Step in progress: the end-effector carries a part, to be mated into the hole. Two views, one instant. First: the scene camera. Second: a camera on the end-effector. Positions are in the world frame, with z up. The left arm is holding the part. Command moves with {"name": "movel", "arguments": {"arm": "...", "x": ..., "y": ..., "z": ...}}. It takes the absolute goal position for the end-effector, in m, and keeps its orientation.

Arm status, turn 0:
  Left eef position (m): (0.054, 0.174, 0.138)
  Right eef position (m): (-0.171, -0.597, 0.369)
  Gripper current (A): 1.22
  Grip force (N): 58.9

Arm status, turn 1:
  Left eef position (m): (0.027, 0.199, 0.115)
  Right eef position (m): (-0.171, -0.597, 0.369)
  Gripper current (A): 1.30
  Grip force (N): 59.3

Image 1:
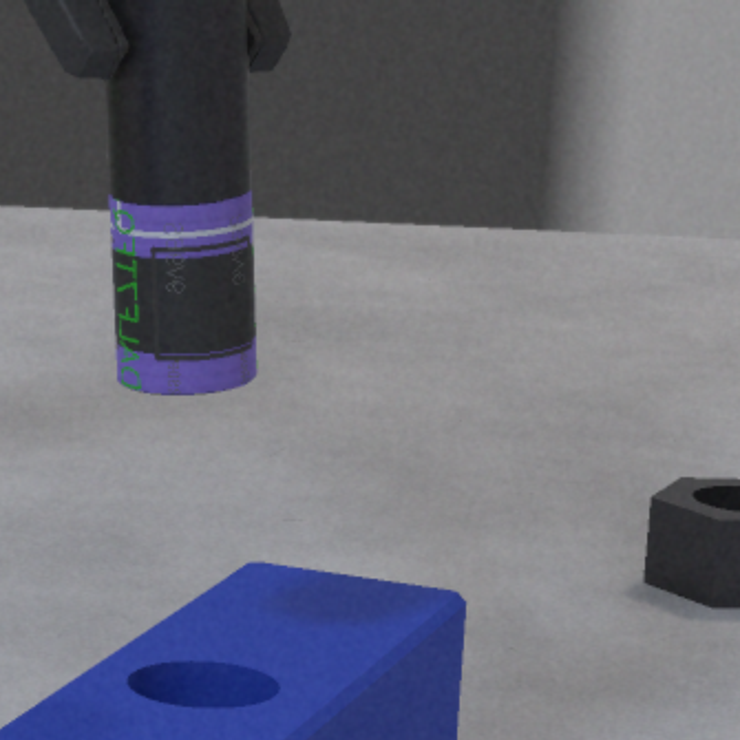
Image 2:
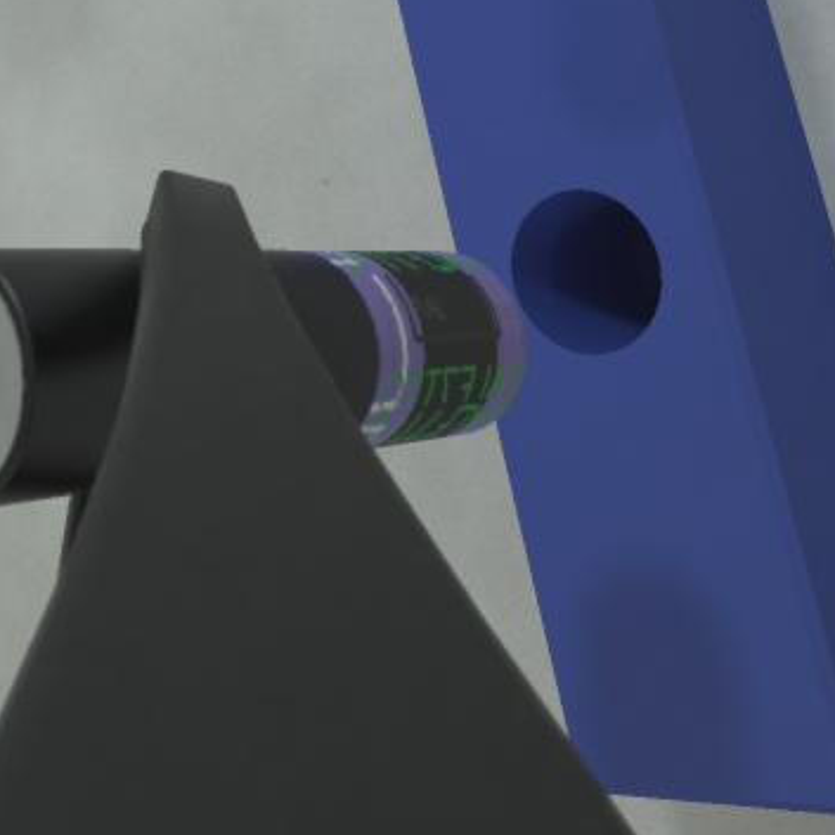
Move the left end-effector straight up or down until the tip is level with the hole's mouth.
{"name": "movel", "arguments": {"arm": "left", "x": 0.027, "y": 0.199, "z": 0.075}}

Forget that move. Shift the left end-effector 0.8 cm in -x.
{"name": "movel", "arguments": {"arm": "left", "x": 0.019, "y": 0.199, "z": 0.115}}
